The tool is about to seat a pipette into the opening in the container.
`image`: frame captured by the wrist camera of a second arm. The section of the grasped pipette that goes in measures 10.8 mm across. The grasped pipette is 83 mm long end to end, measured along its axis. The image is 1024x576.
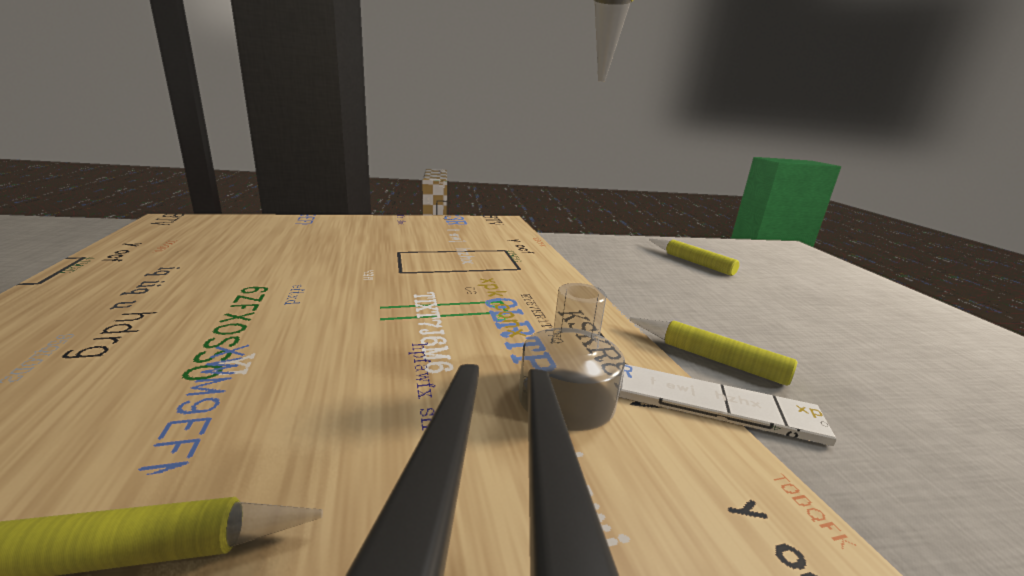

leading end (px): [601, 81]
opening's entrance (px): [582, 291]
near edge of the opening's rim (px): [581, 298]
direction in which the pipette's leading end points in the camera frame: [-0.07, 0.92, 0.38]
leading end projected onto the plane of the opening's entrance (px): [571, 296]
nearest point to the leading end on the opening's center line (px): [612, 83]
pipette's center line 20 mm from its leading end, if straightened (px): [611, 9]

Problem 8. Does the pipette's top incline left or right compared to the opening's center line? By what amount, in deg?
0°

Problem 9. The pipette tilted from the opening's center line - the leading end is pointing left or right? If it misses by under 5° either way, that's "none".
none

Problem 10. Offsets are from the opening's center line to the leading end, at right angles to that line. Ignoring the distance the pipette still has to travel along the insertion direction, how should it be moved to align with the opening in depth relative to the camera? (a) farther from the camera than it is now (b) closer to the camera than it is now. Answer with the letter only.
a

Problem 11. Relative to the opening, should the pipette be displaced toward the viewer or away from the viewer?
Away from the viewer
